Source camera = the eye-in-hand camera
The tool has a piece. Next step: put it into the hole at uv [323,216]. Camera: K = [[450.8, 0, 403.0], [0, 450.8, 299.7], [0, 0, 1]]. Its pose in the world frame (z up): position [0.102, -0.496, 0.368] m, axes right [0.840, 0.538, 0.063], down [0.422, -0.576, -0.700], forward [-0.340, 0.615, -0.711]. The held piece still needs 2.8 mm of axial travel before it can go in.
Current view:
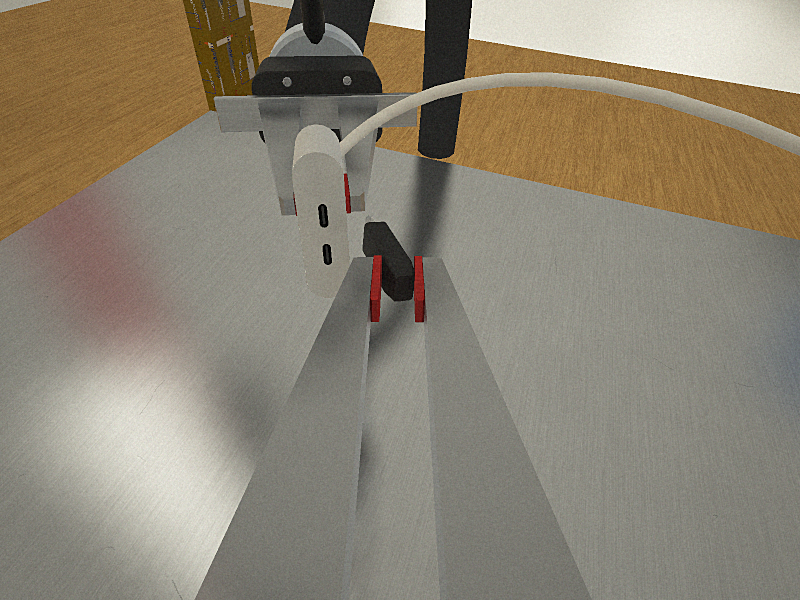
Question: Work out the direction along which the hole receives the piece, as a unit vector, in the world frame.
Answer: [-0.65, 0.75, -0.14]

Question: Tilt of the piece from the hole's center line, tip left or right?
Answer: left

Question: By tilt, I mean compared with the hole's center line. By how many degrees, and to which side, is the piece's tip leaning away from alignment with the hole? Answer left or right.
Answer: 10 degrees, left

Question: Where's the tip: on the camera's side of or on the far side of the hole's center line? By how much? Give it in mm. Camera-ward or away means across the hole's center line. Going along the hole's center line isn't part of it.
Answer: far side, 3.9 mm

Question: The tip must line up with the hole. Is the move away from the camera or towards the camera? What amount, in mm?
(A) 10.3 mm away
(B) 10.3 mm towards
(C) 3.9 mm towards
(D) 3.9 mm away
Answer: C

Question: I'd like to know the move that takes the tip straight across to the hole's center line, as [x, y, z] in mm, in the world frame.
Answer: [-11.4, -9.3, 2.9]

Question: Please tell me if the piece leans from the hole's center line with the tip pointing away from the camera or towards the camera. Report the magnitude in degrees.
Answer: towards, 1°

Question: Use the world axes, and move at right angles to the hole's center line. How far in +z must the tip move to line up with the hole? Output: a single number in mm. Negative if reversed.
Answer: 2.9

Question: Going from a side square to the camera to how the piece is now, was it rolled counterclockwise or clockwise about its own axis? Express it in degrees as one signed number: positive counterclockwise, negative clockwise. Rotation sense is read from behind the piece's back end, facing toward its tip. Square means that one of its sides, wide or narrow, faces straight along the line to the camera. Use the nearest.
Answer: -32

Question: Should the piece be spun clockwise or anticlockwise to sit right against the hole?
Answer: anticlockwise

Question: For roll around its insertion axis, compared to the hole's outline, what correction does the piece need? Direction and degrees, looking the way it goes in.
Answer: Counterclockwise 7°

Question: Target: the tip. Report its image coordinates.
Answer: [368, 226]

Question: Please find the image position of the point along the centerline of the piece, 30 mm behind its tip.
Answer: [396, 274]

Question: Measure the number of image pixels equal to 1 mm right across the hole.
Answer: 3.0

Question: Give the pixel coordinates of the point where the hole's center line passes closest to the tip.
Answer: [323, 220]

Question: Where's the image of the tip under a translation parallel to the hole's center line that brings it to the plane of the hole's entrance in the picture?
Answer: [367, 222]

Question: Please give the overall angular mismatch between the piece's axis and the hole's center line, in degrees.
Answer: 10°
